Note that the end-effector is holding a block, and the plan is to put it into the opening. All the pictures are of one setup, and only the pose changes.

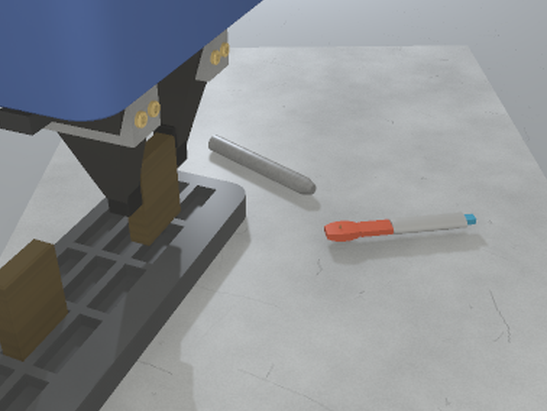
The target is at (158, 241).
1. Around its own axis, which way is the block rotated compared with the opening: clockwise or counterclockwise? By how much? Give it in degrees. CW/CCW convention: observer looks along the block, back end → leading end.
0 degrees

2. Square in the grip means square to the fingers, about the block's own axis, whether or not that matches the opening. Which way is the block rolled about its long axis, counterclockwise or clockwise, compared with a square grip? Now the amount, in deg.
0 degrees

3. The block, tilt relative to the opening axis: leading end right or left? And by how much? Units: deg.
0 degrees
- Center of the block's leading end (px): (156, 227)
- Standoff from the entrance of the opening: 7.4 mm

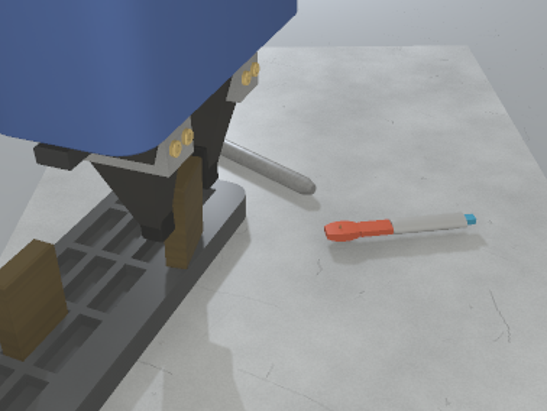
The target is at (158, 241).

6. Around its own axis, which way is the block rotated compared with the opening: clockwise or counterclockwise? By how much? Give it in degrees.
Counterclockwise, 13 degrees

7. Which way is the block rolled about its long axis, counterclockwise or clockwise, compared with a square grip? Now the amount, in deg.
Counterclockwise, 13 degrees

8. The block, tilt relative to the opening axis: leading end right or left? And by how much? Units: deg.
Left, 2 degrees
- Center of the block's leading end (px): (185, 249)
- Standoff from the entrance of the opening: 0.5 mm

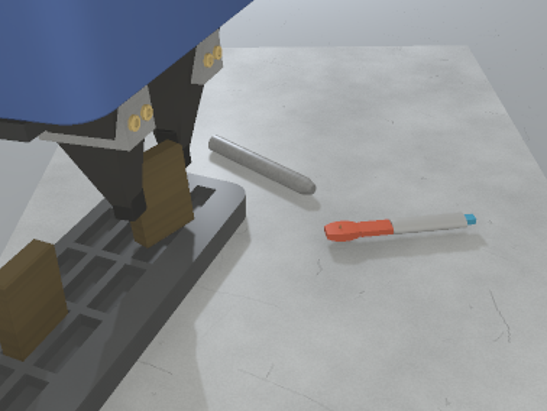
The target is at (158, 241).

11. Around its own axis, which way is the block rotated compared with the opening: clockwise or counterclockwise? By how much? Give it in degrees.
Clockwise, 20 degrees

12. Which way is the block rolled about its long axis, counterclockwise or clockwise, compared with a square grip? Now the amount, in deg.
Clockwise, 20 degrees

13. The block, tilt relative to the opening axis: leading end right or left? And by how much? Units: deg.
Right, 5 degrees
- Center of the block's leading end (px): (165, 231)
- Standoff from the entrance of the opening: 1.7 mm

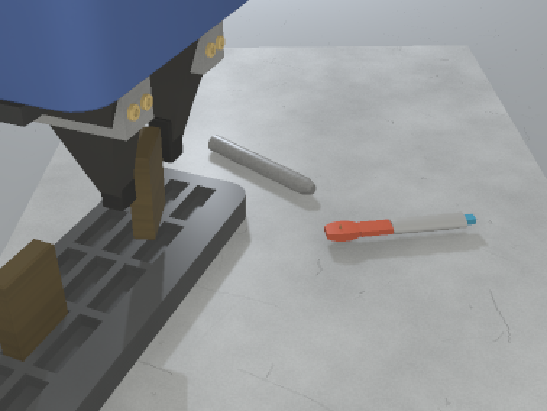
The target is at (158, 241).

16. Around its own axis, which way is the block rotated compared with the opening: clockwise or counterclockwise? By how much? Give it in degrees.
Counterclockwise, 20 degrees

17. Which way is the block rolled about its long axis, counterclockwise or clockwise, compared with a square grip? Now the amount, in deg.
Counterclockwise, 20 degrees

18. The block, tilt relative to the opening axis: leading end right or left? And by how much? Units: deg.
Left, 1 degree
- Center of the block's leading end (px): (150, 221)
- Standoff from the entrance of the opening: 9.9 mm

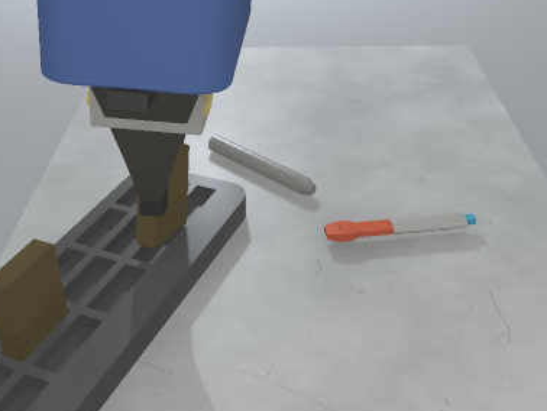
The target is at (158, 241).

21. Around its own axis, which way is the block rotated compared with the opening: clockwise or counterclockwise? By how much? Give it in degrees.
Clockwise, 1 degree

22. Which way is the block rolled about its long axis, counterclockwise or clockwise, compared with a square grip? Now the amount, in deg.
Clockwise, 21 degrees

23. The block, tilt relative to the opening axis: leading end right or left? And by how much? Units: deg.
Left, 6 degrees
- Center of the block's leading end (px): (162, 234)
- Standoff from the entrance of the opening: 2.1 mm

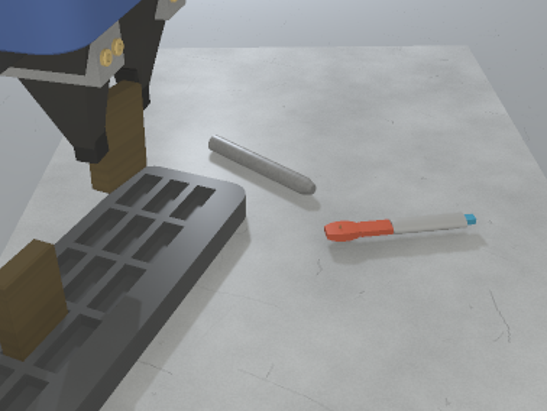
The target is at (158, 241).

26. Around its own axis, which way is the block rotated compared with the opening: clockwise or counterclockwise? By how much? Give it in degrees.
Clockwise, 2 degrees

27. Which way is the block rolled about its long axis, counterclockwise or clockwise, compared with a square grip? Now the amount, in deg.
Clockwise, 9 degrees

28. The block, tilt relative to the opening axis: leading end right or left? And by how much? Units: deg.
Left, 2 degrees
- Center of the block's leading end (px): (120, 178)
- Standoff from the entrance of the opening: 27.3 mm

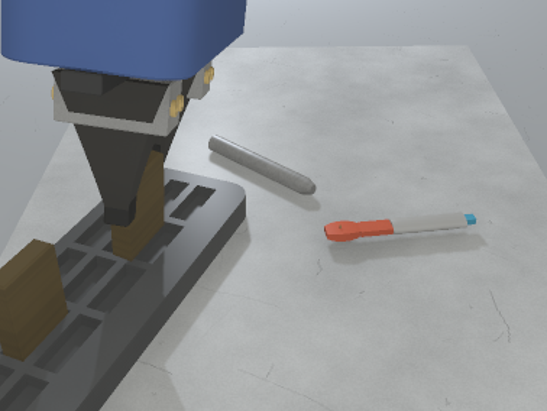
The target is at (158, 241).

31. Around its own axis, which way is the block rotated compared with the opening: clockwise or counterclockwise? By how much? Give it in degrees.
Clockwise, 1 degree

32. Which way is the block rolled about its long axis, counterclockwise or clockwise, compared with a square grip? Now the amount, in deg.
Clockwise, 15 degrees

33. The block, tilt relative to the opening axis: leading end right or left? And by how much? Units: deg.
Left, 4 degrees
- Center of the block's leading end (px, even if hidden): (139, 240)
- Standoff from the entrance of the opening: 3.9 mm

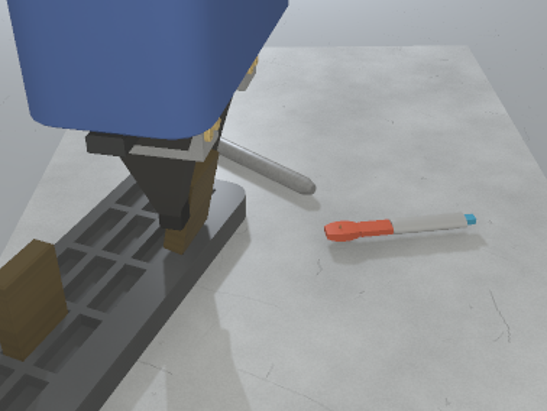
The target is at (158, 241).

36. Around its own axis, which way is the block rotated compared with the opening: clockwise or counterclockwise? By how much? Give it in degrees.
Counterclockwise, 4 degrees

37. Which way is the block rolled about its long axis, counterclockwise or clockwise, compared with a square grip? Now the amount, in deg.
Clockwise, 6 degrees

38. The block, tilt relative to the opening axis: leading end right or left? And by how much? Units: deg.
Left, 10 degrees
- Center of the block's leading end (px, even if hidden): (185, 234)
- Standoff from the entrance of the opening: 1.2 mm
